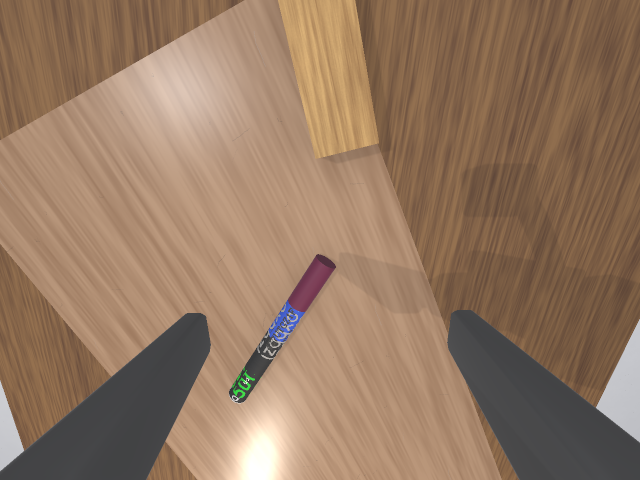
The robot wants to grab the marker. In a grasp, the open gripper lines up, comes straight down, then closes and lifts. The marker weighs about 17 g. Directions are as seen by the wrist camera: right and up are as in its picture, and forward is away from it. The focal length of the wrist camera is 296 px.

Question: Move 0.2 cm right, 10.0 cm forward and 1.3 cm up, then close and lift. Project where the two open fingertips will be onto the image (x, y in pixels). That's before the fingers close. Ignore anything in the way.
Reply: (266, 267) and (386, 265)

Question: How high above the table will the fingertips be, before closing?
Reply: 1.5 cm

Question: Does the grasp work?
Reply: No

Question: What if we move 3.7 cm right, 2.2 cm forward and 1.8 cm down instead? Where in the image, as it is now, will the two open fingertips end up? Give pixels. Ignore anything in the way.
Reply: (316, 357) and (515, 356)

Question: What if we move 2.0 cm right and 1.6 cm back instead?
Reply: (258, 347) and (545, 345)

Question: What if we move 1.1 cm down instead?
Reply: (208, 364) and (449, 362)

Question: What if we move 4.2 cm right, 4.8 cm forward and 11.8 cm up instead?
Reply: (328, 67) and (491, 62)

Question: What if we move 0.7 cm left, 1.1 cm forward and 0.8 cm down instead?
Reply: (201, 343) and (418, 341)

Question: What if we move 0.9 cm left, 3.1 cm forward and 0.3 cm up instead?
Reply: (215, 303) and (398, 301)

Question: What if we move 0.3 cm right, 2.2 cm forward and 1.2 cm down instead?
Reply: (234, 344) and (431, 342)
